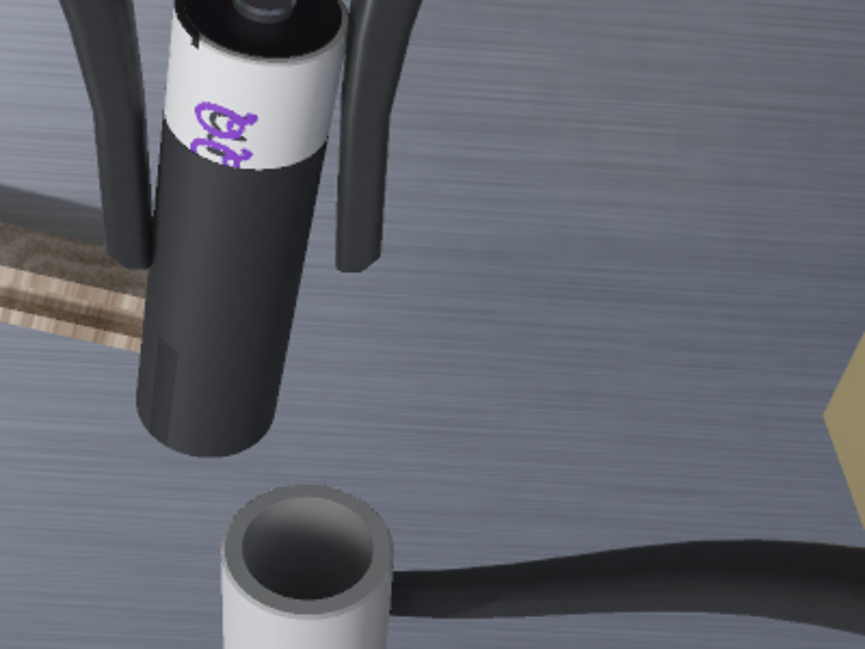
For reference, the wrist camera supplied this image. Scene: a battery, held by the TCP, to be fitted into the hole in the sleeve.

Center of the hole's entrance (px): (307, 546)
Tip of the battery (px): (205, 404)
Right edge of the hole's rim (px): (373, 545)
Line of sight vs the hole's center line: 40°
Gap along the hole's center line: 23.1 mm
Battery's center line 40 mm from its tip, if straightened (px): (194, 74)
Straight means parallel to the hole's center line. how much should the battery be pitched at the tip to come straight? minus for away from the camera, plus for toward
+5°
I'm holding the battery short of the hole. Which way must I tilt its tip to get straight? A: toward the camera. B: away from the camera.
A
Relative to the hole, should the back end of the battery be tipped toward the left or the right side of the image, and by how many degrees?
Toward the left side, 7 degrees
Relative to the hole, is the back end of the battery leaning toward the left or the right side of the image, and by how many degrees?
Toward the right side, 7 degrees
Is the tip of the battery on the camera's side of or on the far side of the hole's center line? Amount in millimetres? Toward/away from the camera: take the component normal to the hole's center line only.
Camera's side, 0.5 mm
